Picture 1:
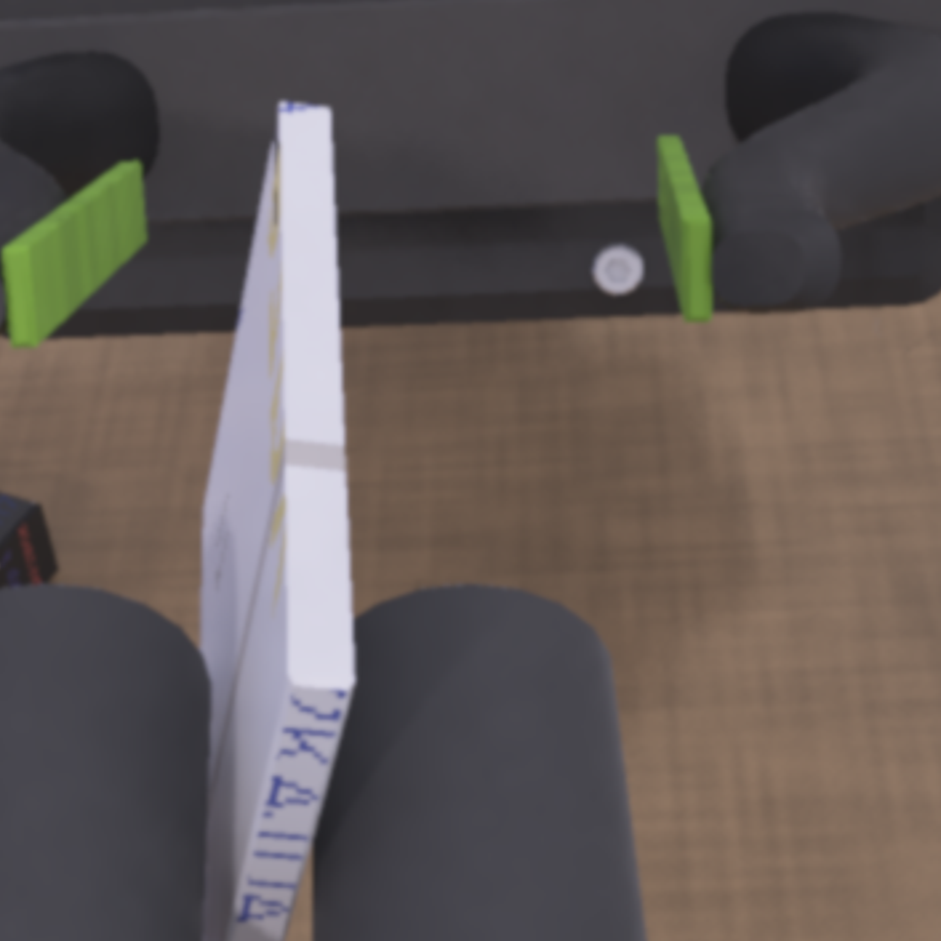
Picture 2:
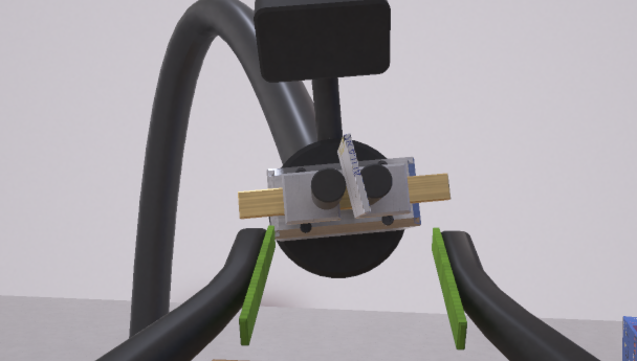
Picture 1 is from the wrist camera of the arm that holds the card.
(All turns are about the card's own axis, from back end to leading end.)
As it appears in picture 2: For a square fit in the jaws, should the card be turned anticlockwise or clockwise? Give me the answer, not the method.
Clockwise
